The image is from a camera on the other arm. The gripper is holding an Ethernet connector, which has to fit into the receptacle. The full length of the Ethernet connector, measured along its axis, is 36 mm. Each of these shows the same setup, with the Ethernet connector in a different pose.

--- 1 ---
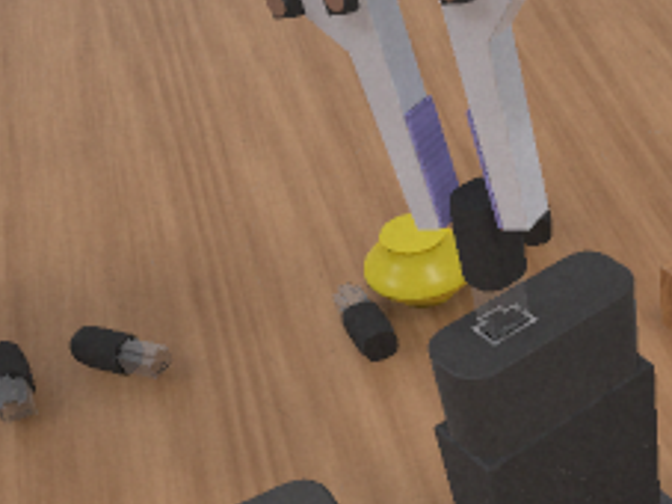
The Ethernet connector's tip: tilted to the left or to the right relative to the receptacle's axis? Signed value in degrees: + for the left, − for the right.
0
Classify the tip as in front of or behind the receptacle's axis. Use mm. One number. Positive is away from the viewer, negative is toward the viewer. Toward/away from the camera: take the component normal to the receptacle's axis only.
0
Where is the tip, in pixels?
(504, 323)
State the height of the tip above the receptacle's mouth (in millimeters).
0 mm

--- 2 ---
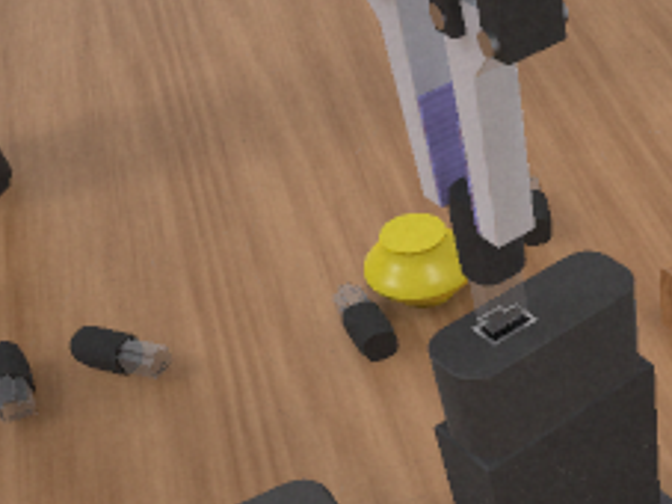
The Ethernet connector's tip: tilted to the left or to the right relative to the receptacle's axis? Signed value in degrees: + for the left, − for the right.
0
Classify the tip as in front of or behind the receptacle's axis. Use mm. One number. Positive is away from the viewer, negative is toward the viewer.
0
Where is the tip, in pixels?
(503, 318)
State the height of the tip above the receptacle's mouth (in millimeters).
2 mm

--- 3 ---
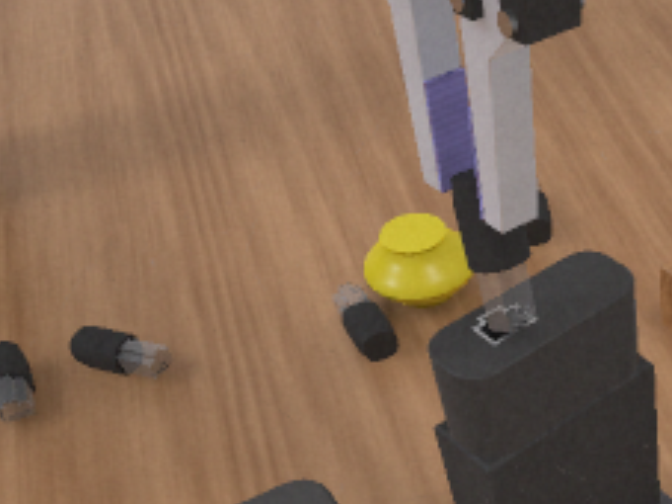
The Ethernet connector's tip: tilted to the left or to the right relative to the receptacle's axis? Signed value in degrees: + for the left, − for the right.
-3
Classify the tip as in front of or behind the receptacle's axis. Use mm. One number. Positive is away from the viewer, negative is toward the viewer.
-4
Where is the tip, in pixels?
(513, 323)
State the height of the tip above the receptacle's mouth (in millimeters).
3 mm

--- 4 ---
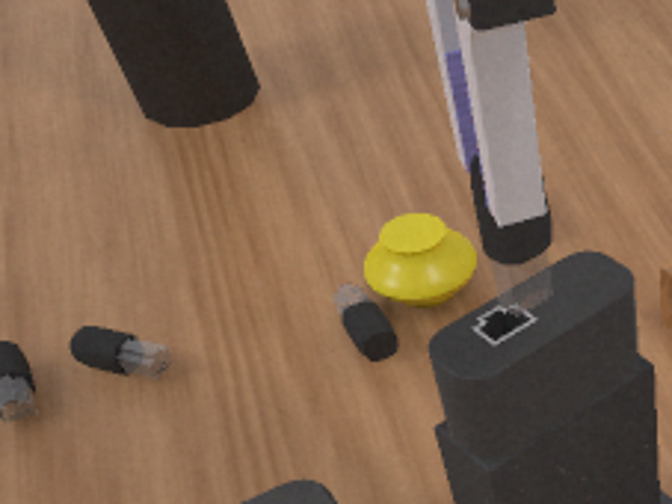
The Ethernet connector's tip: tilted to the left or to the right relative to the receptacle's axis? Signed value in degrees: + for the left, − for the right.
0
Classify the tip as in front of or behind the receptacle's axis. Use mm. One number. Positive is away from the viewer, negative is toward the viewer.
-9
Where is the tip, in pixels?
(526, 301)
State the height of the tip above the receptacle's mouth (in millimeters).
13 mm

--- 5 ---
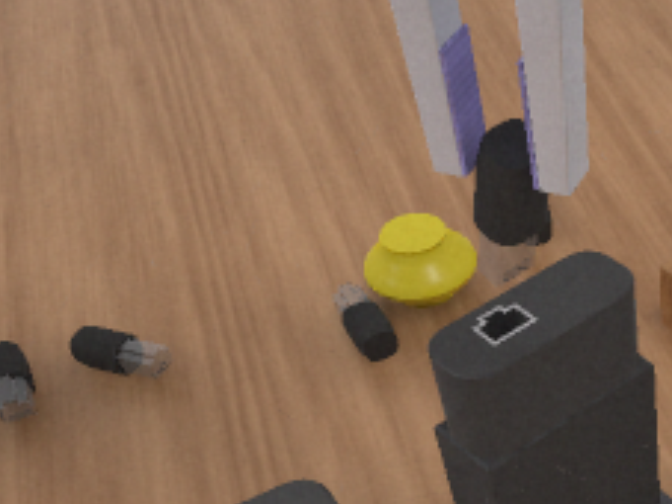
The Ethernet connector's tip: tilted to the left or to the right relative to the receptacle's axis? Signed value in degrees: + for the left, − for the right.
10
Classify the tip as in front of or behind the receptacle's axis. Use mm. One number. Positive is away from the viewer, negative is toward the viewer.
-9
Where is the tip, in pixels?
(506, 267)
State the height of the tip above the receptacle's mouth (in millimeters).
22 mm

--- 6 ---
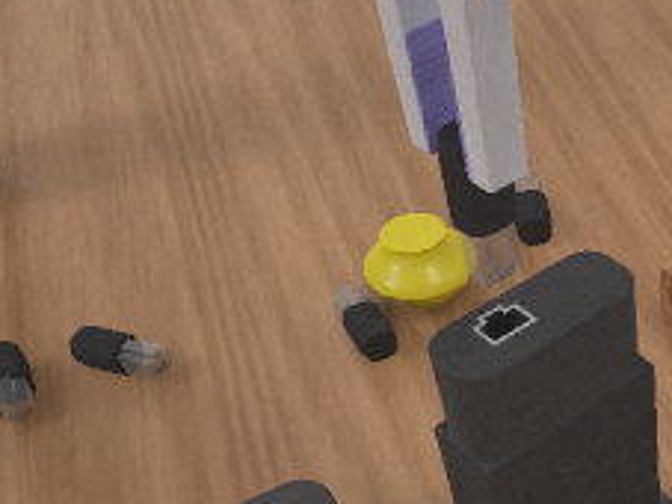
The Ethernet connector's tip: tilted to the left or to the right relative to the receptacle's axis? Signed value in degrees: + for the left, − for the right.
0
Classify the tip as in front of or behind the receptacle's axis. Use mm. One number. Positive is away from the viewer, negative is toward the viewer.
0
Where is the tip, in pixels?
(495, 274)
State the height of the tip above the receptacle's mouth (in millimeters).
15 mm
